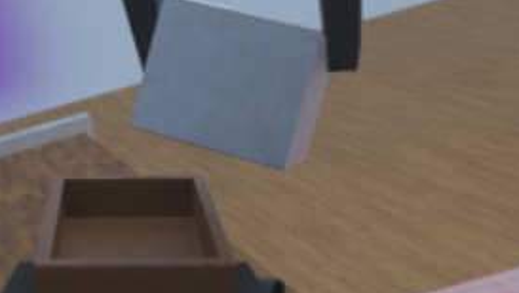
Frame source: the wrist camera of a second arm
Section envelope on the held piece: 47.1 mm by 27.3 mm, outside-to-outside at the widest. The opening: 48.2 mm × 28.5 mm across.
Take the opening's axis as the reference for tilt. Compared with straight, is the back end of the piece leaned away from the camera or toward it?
Away from the camera
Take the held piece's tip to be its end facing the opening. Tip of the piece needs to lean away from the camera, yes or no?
Yes
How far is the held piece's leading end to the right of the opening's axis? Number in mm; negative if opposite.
18
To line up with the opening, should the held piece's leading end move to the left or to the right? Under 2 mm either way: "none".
left
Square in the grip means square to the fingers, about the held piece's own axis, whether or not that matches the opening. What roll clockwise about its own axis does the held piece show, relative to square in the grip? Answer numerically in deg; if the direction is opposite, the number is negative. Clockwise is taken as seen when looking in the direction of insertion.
-4
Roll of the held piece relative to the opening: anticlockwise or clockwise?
clockwise
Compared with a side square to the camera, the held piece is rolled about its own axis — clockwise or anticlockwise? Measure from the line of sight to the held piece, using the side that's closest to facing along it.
clockwise
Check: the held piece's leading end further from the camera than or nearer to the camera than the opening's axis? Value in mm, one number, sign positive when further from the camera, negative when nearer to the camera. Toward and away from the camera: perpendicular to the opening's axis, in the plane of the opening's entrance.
4
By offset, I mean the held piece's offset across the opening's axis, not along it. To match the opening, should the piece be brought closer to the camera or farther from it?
Closer
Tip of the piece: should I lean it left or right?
Right.
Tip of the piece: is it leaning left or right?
Left.
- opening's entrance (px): [131, 213]
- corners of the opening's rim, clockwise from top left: [63, 178], [193, 177], [220, 257], [49, 259]
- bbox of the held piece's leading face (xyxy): [129, 126, 305, 171]
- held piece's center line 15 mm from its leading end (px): [247, 70]
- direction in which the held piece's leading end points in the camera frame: [-0.26, 0.97, 0.03]
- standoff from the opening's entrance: 13 mm
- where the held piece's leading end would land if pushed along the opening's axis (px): [225, 208]
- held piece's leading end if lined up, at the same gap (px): [131, 149]
